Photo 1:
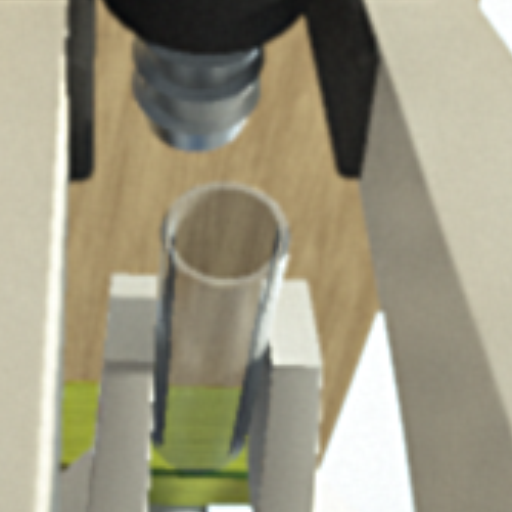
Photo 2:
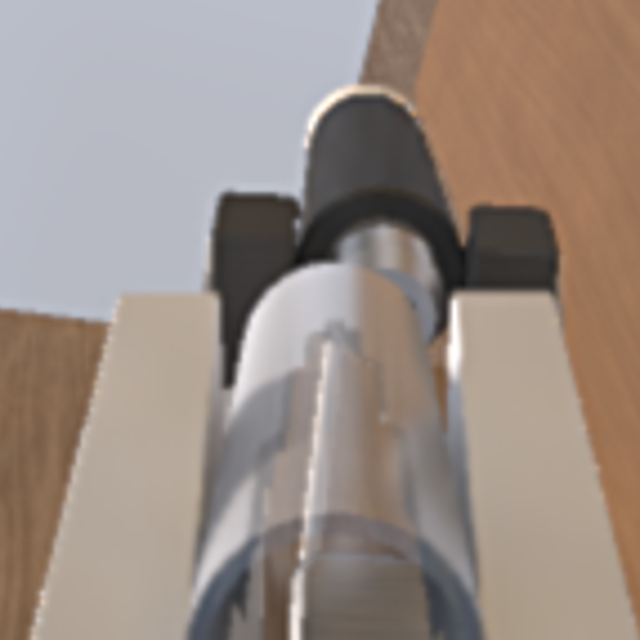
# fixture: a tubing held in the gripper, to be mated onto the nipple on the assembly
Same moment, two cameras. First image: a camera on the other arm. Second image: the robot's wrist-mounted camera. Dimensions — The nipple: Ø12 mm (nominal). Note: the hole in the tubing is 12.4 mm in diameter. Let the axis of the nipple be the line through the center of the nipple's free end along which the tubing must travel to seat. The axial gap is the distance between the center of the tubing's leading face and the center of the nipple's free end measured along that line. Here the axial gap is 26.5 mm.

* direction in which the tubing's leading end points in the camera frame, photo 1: [0.00, -0.70, -0.71]
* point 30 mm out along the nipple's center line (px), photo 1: (180, 277)
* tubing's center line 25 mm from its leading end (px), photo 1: (211, 337)
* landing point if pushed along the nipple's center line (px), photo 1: (244, 82)
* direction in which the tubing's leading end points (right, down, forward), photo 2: [0.00, -0.05, 1.00]
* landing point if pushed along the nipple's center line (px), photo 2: (335, 276)
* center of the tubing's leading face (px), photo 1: (225, 232)
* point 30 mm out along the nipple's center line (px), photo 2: (398, 415)
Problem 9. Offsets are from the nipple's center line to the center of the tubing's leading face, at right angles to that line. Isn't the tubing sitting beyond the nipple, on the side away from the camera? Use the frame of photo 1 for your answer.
Yes
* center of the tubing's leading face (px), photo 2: (335, 352)
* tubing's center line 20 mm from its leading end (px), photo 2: (335, 434)
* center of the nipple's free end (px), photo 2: (386, 317)
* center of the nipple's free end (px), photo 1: (194, 112)
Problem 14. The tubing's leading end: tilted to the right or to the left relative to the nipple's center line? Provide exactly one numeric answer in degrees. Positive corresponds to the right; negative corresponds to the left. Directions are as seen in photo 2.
0.0
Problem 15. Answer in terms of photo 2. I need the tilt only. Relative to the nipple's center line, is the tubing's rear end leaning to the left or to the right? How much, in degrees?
0.0°
